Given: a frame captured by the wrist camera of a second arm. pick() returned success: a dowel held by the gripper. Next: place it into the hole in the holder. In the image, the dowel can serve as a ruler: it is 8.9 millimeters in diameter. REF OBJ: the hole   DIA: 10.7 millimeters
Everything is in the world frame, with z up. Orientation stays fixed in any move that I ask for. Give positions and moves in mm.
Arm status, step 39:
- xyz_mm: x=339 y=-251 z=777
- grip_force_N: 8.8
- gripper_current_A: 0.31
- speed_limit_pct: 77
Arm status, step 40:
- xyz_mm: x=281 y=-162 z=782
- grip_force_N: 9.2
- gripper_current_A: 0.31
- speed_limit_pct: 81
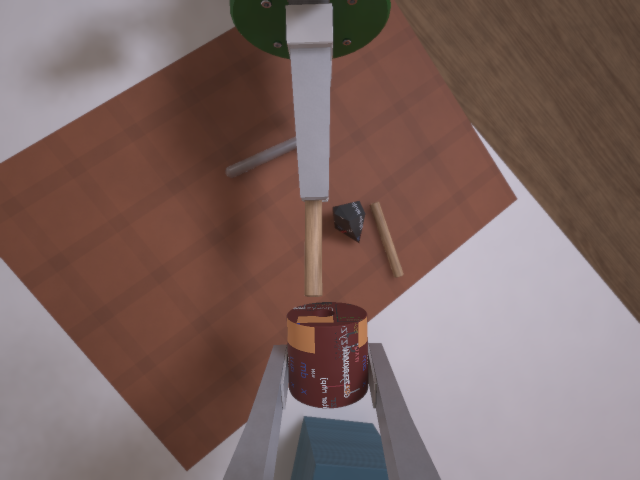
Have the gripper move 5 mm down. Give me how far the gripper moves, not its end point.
x=0 y=0 z=-5
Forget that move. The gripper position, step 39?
x=339 y=-251 z=777
